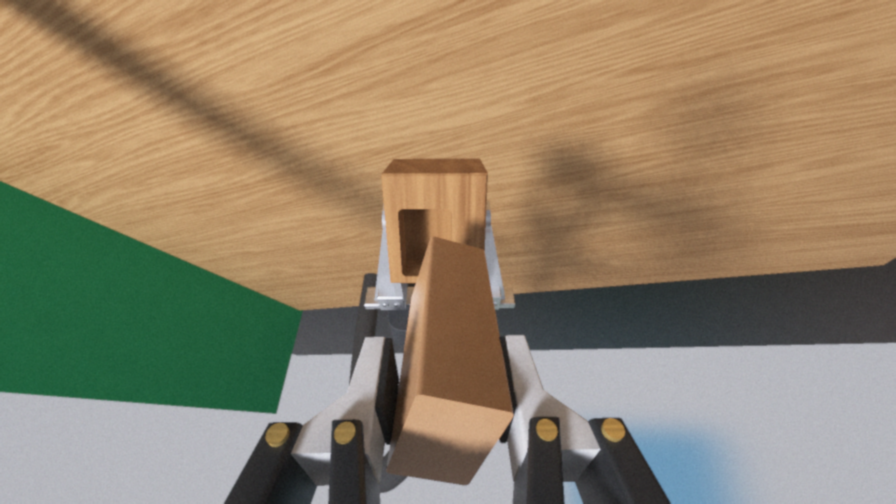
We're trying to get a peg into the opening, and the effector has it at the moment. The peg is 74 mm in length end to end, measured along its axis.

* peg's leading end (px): (446, 275)
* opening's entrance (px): (425, 244)
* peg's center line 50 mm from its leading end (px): (445, 368)
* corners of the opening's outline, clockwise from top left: (397, 209), (451, 208), (451, 276), (402, 276)
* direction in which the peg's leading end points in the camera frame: [0.00, -0.51, 0.86]
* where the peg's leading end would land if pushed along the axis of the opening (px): (446, 250)
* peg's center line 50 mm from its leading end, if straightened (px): (447, 354)
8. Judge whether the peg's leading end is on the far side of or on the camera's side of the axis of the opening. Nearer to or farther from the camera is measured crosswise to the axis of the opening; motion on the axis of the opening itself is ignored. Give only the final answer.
far side
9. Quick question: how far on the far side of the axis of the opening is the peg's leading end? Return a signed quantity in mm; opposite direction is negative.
+2.9
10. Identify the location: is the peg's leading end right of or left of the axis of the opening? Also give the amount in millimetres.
right, 10.5 mm
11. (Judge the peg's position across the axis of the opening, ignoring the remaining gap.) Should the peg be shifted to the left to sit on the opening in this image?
Yes
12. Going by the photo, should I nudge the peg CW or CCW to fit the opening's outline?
Nudge it 17° CCW.
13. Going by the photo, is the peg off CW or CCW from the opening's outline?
It's off 17° CW.
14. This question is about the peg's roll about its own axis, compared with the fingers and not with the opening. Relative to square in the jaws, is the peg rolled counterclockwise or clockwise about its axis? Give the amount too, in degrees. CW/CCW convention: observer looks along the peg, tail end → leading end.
clockwise, 17°
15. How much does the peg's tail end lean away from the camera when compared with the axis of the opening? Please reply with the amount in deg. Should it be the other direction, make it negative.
+6
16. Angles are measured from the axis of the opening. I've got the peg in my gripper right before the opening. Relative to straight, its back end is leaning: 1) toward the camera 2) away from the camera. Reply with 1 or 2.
2
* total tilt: 6°
